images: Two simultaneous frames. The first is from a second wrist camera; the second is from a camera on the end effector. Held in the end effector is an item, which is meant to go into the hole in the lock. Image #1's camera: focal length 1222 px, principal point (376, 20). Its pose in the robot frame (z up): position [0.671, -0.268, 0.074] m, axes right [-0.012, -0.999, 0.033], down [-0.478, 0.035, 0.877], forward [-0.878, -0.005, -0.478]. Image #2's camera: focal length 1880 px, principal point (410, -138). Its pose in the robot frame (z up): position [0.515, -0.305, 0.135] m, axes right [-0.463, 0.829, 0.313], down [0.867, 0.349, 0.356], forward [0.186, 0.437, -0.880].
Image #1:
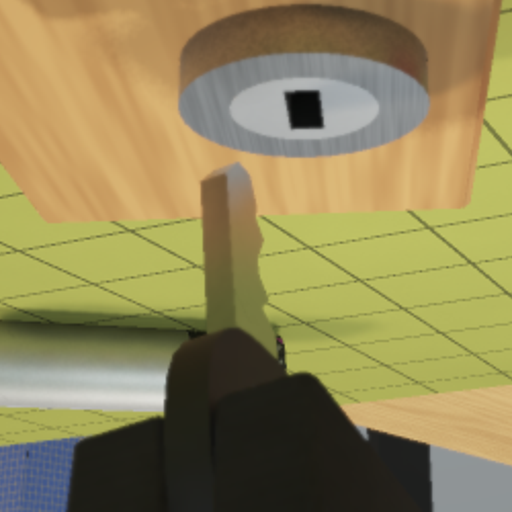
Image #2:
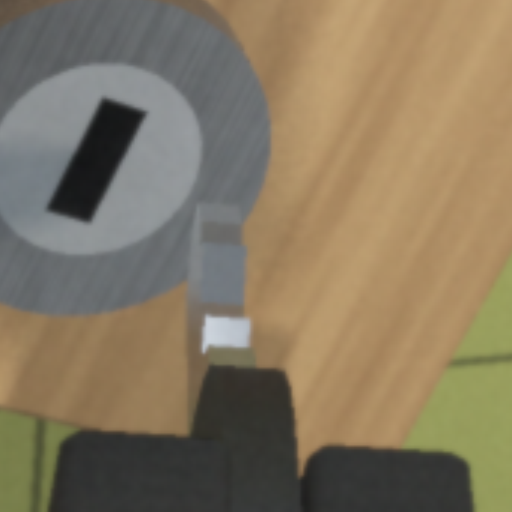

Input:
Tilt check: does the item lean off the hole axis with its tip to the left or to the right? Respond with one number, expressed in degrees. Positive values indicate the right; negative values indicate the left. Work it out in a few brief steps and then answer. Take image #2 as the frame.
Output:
Tip at (215, 218)
10 mm back along its center line: (218, 330)
If it were straight, that would be at (252, 305)
The difference has a component of 39.7 px to the left
At about 16.83 px/mm, that's 39.7 / 16.83 = 2.4 mm
Its rear end leans asin(2.4 / 10) = 14° that way, so its tip points to the right
Answer: 14
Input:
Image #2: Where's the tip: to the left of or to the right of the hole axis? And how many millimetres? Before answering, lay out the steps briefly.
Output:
Tip at (215, 218), hole at (96, 160)
Gap along the axis ≈ 5.6 mm
Pushed straight in, it lands at (196, 174)
Its miss has a component of 89.1 px to the right
Scale that way ≈ 15.23 px/mm
Offset = 89.1 / 15.23 = 5.9 mm
Answer: right, 5.9 mm
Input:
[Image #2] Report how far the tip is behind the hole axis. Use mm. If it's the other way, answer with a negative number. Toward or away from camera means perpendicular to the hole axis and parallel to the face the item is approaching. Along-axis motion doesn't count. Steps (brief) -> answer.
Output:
Image #2: tip at (215, 218), hole at (96, 160)
Image #1: tip at (231, 172), hole at (304, 109)
Let g be the gap along the axis, d the offset away from image #2's camera, and s the offset to the right in image #2
s ≈ 5.9 mm
In image #2 it looks 6.1 mm out along the axis: 0.52 g + 0.85 d - 0.04 s = 6.1
In image #1 it looks 5.8 mm out along the axis: 0.91 g - 0.28 d + 0.31 s = 5.8
Solving: g = 5.6 mm, d = 4.0 mm
Answer: 4.0
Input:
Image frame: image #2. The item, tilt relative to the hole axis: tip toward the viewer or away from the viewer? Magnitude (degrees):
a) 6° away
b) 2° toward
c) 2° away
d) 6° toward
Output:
d
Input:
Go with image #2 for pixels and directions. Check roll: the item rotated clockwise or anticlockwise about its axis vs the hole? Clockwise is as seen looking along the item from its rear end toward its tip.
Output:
anticlockwise
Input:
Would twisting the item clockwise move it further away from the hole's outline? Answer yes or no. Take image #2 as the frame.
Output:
No
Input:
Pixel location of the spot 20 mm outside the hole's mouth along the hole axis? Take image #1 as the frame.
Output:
(305, 318)
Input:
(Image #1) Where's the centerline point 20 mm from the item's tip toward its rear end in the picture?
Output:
(244, 369)
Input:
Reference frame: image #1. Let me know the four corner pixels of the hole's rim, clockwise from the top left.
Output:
(283, 90), (319, 89), (324, 127), (290, 129)
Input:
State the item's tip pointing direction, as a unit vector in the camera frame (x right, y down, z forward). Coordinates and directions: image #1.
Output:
[-0.13, -0.73, 0.67]
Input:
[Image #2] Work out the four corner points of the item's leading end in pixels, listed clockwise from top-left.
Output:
(197, 202), (238, 205), (232, 234), (192, 231)
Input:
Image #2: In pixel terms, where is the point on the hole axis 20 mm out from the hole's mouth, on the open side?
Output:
(154, 336)
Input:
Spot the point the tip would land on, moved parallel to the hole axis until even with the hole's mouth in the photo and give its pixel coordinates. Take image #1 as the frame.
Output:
(233, 117)
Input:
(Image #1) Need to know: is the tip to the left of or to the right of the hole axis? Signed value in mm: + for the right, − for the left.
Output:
-6.8
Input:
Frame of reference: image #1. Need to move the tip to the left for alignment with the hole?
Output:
no
